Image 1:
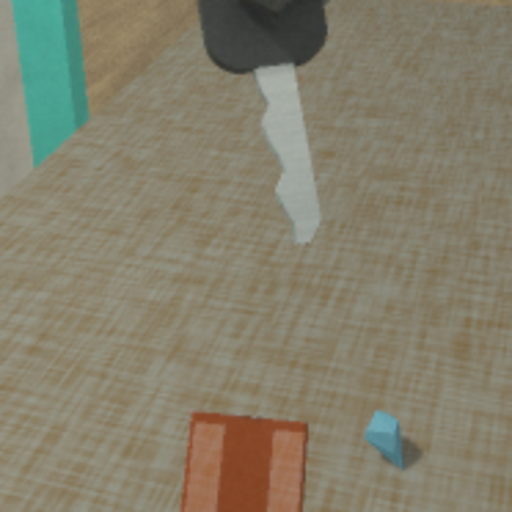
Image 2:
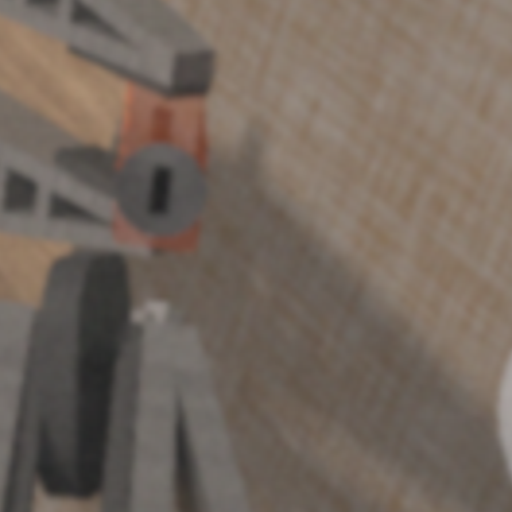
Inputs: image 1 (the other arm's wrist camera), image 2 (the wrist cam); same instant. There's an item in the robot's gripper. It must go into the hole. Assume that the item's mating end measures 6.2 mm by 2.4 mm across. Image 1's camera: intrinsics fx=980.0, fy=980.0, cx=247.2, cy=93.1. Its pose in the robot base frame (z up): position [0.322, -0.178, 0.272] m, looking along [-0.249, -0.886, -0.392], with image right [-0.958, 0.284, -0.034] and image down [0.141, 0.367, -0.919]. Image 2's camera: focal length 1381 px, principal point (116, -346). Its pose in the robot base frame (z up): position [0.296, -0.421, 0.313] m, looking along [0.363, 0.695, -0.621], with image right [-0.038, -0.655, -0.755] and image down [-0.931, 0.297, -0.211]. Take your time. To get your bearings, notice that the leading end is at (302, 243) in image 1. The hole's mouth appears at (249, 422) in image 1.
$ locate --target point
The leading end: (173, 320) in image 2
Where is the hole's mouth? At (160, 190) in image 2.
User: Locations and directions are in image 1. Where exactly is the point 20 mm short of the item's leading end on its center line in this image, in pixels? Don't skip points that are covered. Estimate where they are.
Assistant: (279, 110)

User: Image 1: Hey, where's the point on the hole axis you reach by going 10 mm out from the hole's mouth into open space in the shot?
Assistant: (256, 346)

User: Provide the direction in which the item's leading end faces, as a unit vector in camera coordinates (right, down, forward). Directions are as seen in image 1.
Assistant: [0.17, 0.97, -0.18]

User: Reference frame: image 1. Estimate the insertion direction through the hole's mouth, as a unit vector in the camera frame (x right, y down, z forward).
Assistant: [-0.10, 0.90, -0.43]

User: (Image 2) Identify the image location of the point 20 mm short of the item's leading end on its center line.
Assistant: (130, 343)

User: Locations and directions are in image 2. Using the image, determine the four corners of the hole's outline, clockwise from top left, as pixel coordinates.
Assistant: (153, 164), (173, 166), (167, 216), (147, 213)

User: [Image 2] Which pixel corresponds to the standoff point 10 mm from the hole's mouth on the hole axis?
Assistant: (160, 218)

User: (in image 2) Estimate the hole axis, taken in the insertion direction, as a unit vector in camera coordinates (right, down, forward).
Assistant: [0.03, 0.04, 1.00]

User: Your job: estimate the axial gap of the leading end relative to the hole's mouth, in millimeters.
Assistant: 25.8

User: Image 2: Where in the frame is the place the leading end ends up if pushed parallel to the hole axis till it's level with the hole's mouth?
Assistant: (172, 232)

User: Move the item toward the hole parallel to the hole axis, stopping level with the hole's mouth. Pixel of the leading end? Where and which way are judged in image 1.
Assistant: (288, 428)

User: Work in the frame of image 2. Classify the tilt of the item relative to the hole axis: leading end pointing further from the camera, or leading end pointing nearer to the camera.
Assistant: further

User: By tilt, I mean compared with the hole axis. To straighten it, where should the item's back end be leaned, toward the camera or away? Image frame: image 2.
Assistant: It should be leaned away from the camera.

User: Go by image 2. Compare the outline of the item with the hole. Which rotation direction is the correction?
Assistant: Clockwise

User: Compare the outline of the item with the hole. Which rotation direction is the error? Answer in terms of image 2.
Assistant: Counterclockwise

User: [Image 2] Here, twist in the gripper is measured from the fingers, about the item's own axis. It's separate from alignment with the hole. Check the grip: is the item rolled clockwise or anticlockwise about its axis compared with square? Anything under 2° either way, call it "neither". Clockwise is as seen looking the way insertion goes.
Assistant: anticlockwise

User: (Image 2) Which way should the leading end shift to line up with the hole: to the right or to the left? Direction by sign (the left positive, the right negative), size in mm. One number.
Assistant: 1.5

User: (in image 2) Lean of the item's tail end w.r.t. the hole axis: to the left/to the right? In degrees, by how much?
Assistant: 13° left

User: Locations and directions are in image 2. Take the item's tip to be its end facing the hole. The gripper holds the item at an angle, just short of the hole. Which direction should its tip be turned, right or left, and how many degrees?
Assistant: Left, 13 degrees

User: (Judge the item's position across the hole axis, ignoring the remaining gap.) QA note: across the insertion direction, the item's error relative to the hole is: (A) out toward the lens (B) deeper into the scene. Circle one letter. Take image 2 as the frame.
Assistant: B

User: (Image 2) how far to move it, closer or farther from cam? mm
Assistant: closer, 5.5 mm
